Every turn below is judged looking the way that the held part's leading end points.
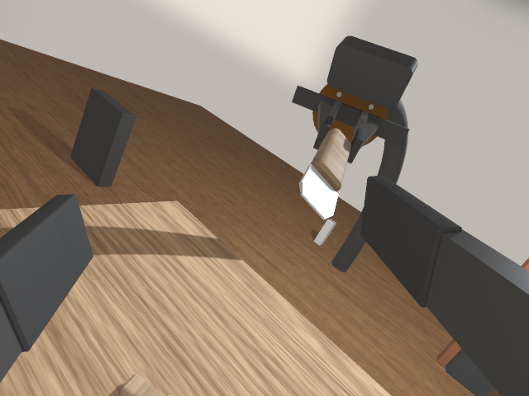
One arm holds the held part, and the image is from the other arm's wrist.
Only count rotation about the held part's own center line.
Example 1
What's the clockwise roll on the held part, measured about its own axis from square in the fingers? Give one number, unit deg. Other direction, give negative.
-27

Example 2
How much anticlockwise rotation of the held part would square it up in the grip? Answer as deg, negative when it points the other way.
-27
